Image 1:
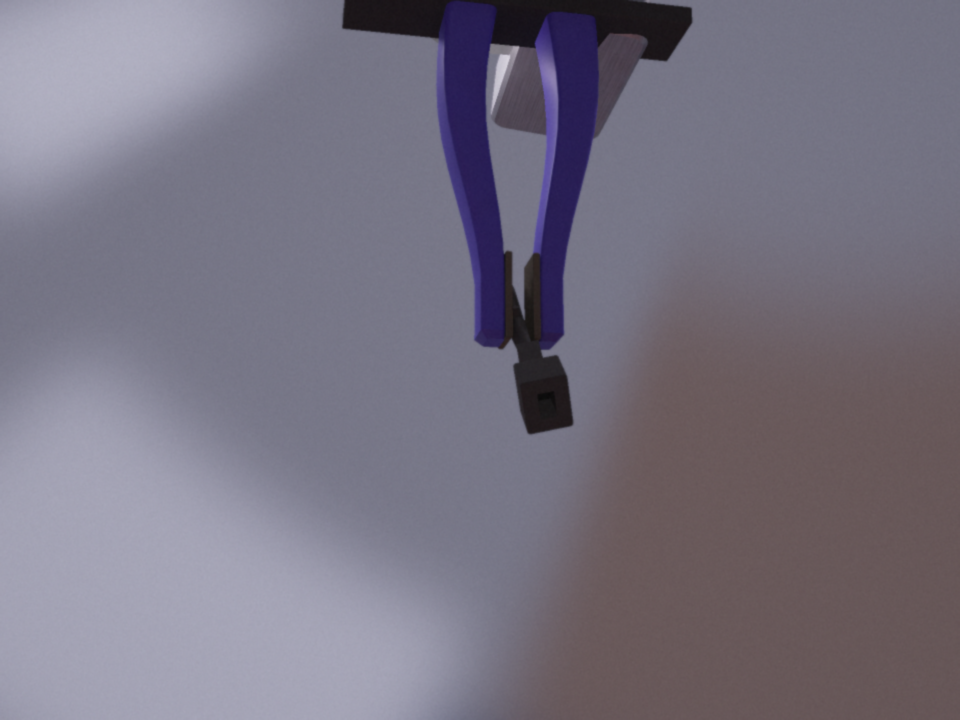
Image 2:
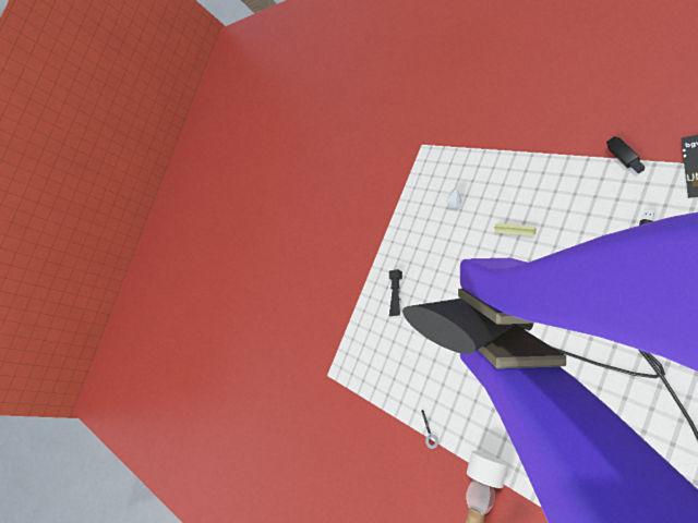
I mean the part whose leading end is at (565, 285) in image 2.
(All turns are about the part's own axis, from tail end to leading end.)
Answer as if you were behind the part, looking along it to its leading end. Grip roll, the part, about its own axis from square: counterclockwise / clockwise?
Clockwise

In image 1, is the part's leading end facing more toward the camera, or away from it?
Toward
